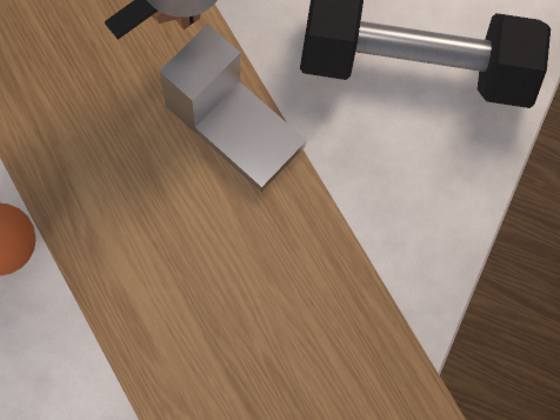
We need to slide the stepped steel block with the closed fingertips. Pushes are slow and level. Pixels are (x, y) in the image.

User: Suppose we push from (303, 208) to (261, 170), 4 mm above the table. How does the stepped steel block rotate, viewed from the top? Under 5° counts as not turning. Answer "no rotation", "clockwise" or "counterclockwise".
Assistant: no rotation
